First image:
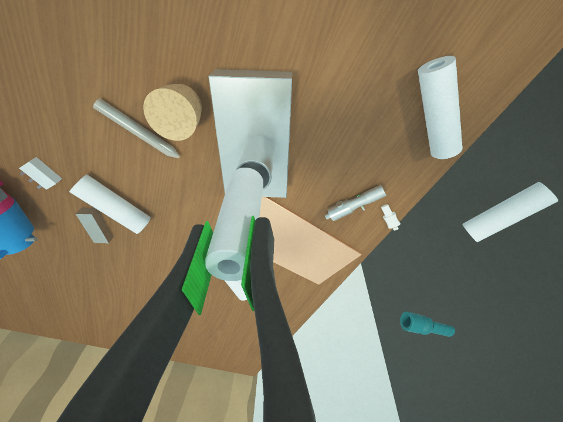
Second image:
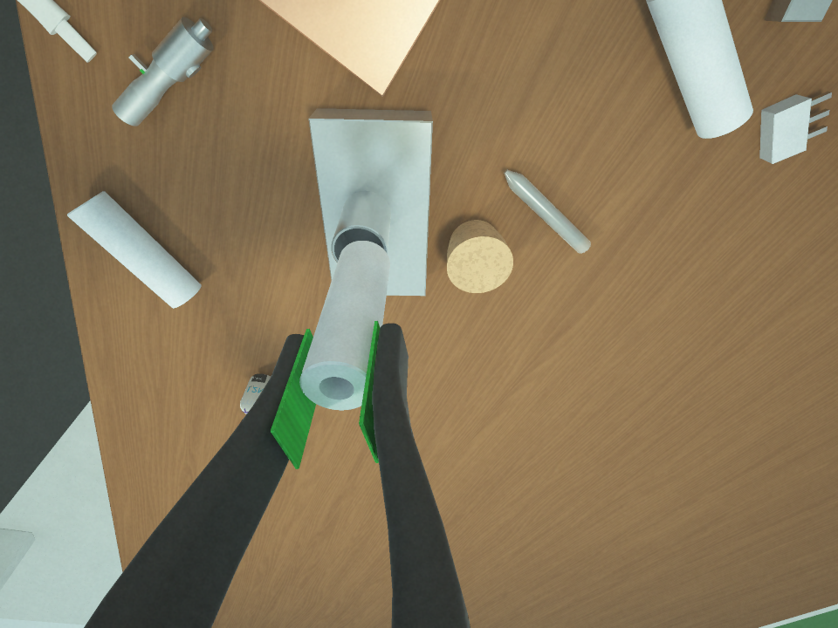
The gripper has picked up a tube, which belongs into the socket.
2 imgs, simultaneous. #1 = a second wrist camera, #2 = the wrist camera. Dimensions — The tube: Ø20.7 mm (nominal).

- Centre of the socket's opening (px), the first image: (253, 176)
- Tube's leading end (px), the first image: (246, 182)
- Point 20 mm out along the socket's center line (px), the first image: (248, 195)
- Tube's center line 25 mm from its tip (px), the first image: (241, 207)
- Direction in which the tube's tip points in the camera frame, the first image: [0.01, -0.63, 0.77]
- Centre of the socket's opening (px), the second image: (359, 251)
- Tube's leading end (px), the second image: (364, 263)
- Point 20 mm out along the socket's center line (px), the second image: (353, 277)
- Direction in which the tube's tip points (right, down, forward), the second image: [0.01, -0.63, 0.77]
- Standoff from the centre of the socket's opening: 7.9 mm
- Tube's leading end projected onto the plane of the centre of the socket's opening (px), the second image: (366, 253)
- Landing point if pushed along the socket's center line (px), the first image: (248, 175)
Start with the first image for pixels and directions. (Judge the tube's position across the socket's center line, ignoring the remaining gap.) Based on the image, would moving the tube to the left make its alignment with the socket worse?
Yes
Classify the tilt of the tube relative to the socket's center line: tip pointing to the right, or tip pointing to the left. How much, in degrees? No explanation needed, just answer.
1° left
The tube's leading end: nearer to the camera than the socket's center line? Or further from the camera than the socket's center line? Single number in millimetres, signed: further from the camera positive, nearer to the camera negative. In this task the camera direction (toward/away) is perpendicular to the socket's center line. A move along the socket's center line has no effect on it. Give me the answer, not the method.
-0.2
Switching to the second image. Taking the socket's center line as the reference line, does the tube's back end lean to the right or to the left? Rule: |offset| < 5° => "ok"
ok
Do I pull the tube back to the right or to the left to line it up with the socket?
left
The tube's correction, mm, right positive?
-3.1 mm
